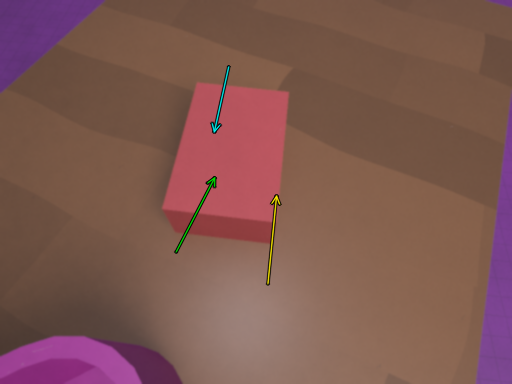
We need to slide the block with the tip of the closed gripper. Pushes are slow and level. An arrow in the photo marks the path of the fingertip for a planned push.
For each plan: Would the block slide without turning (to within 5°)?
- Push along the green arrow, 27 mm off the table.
Yes
